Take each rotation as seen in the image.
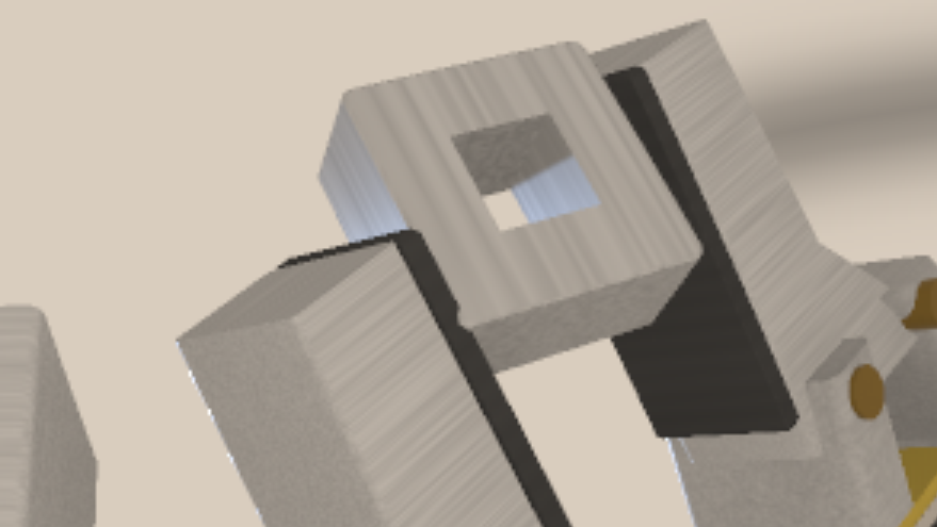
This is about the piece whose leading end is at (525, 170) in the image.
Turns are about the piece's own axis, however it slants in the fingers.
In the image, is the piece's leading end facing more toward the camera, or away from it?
toward
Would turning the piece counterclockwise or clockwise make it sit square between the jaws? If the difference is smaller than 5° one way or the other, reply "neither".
counterclockwise
